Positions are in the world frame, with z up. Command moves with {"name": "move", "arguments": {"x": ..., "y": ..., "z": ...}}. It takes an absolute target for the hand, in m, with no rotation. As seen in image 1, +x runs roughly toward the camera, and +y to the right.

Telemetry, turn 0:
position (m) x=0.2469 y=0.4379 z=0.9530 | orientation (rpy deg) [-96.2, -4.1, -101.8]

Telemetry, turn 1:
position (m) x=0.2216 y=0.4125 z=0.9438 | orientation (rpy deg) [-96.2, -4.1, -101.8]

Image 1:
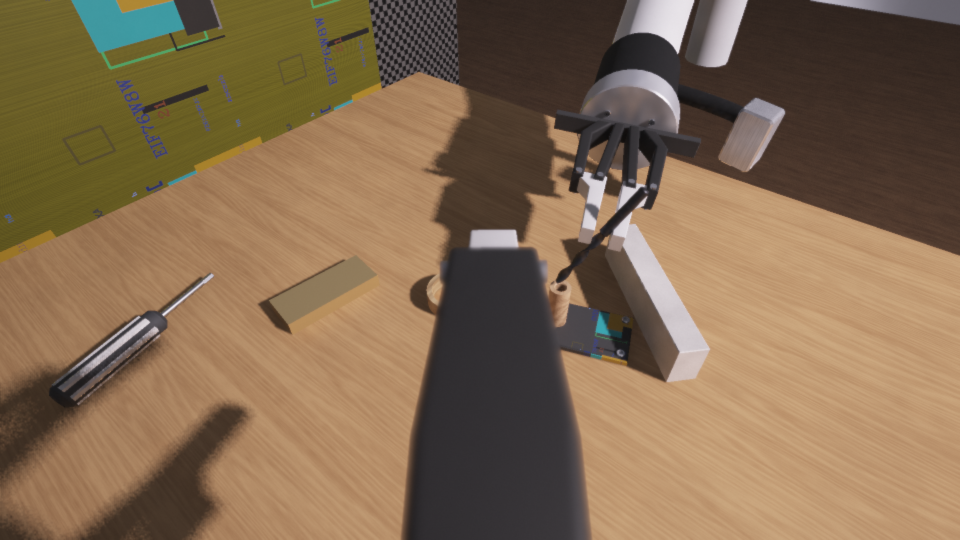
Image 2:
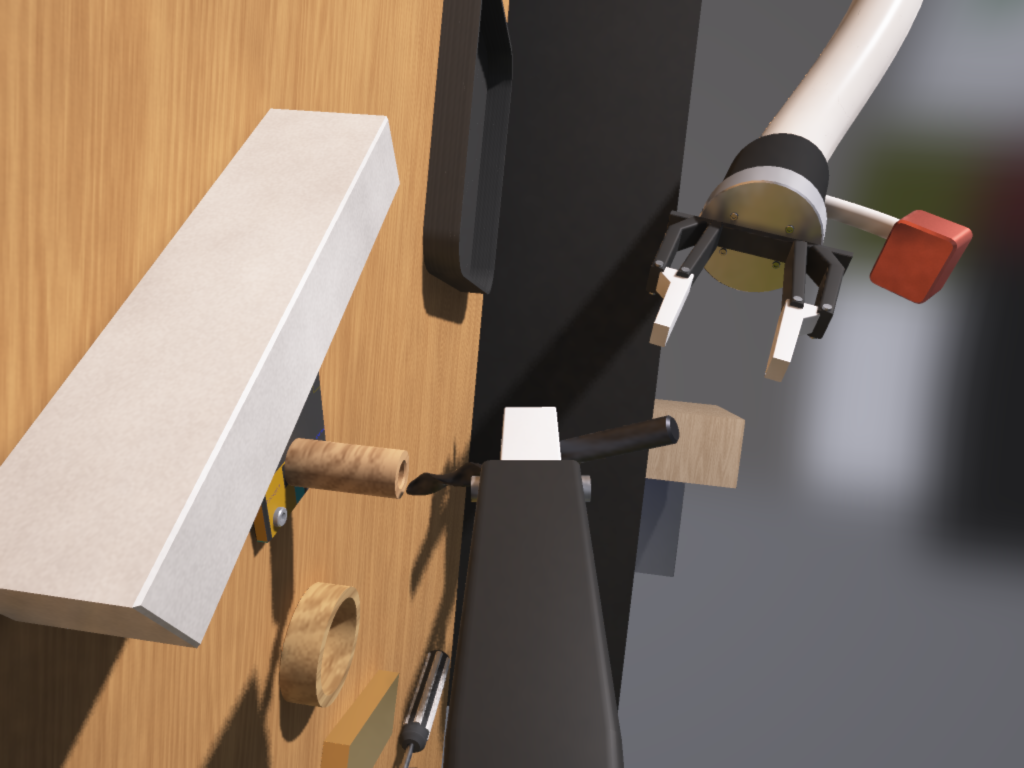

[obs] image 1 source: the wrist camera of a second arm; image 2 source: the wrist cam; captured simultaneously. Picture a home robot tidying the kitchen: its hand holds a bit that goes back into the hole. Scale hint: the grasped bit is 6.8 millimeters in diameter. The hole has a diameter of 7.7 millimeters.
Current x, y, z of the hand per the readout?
x=0.2216 y=0.4125 z=0.9438
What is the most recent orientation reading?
[-96.2, -4.1, -101.8]
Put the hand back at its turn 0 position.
{"name": "move", "arguments": {"x": 0.2469, "y": 0.4379, "z": 0.9530}}
